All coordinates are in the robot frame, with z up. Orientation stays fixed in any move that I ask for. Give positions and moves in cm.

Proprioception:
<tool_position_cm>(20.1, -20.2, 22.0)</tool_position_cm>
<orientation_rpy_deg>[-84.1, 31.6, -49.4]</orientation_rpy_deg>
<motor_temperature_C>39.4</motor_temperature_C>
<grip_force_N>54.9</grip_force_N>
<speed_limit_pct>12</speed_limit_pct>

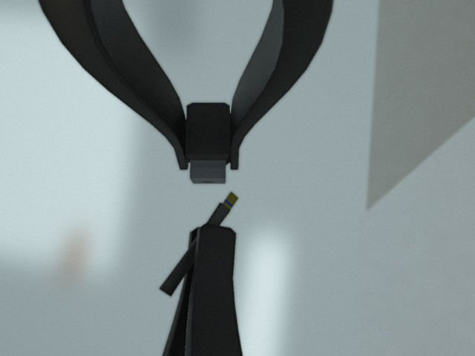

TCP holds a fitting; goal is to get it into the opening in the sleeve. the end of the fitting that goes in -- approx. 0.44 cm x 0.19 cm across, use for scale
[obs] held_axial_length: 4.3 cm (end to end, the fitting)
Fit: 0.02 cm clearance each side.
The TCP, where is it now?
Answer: (20.1, -20.2, 22.0)
